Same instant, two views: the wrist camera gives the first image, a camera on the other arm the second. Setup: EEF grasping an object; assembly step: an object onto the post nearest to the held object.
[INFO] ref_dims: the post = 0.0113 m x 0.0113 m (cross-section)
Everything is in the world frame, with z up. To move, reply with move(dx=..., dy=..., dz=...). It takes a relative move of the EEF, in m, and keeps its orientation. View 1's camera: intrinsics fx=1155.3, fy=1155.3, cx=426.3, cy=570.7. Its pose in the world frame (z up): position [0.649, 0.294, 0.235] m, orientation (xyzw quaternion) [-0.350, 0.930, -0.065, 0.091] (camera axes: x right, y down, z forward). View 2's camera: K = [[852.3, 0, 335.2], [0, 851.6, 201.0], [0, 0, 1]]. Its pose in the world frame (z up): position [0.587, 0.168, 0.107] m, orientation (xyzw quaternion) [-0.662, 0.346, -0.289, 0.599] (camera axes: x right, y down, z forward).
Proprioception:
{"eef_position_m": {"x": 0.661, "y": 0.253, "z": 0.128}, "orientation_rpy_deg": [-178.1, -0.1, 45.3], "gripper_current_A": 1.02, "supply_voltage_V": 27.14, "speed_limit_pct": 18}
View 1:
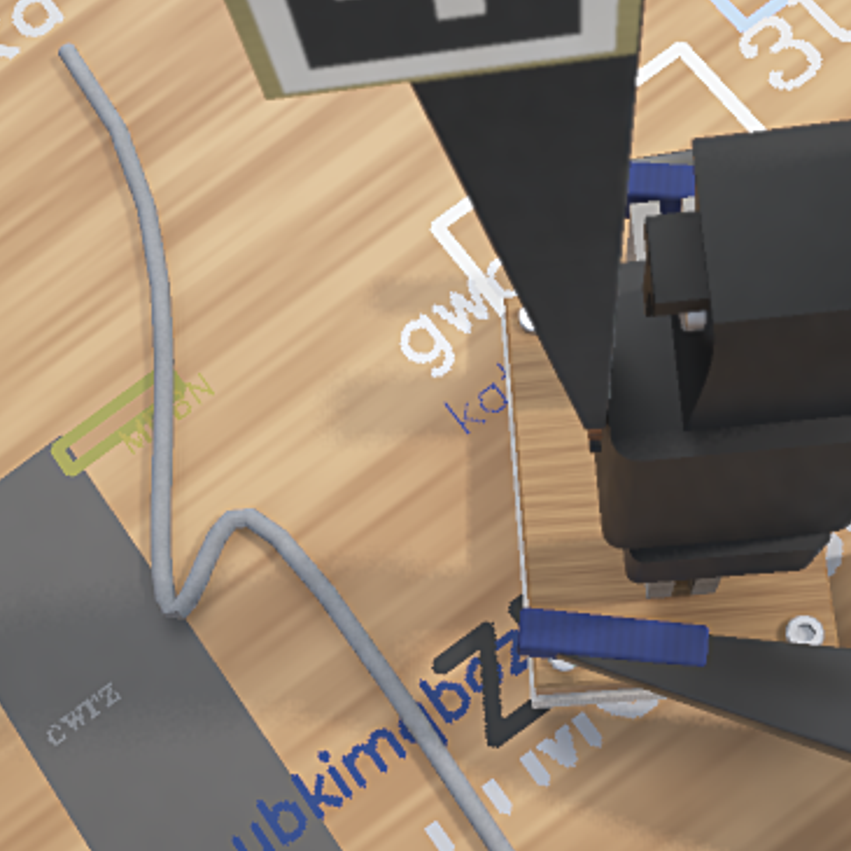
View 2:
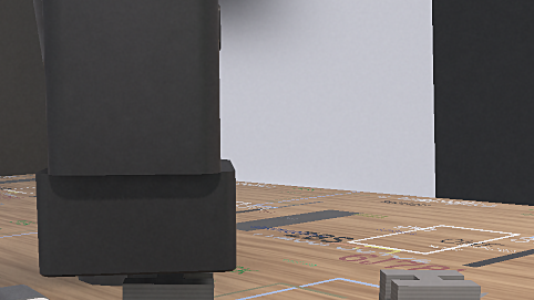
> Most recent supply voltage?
27.14 V
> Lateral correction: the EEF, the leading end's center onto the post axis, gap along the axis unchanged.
move(dx=0.002, dy=-0.002, dz=0.000)
